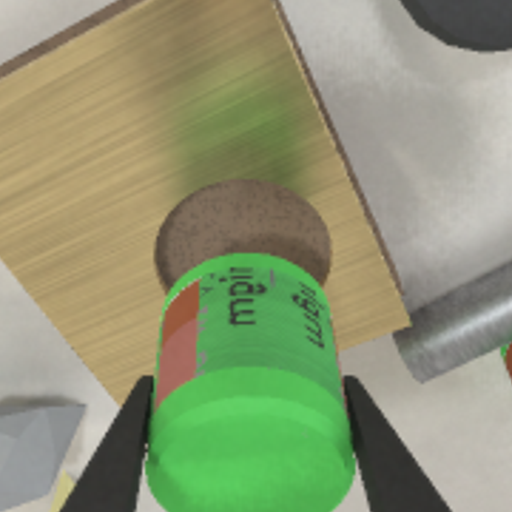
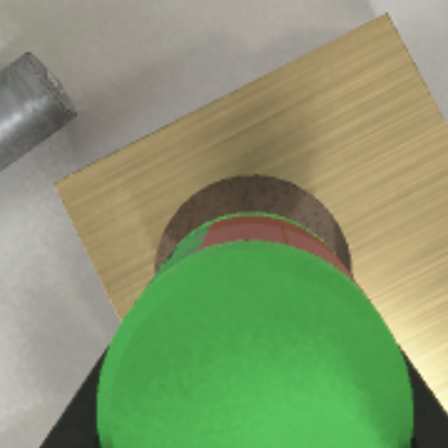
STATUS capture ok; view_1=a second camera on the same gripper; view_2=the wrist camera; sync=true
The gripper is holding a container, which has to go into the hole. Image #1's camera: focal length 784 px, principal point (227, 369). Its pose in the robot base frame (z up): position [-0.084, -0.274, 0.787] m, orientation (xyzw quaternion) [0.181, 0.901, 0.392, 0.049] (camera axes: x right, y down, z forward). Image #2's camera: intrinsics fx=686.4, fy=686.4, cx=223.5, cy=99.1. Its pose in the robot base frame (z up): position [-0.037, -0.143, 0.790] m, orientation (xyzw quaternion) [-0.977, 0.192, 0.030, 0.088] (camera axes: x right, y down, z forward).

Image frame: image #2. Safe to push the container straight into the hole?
Yes. It's lined up and straight, so push it straight in.

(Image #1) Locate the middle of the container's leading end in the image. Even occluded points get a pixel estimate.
(245, 320)

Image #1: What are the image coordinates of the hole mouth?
(242, 260)

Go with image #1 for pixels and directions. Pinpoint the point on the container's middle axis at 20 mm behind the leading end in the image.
(247, 379)

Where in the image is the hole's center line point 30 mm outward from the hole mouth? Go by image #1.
(245, 333)

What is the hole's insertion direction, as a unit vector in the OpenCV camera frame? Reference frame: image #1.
[0.00, -0.65, 0.76]

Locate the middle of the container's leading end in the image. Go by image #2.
(252, 313)

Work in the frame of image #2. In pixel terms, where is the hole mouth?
(252, 274)

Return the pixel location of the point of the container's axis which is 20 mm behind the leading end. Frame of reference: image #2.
(252, 345)

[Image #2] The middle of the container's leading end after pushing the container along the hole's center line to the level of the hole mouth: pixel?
(252, 282)

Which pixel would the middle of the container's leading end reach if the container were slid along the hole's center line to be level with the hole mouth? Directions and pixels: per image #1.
(243, 254)

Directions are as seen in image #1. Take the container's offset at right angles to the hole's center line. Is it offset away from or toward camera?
Toward

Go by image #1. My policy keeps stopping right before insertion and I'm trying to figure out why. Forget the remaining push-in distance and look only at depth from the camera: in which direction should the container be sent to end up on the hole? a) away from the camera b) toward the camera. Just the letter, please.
a
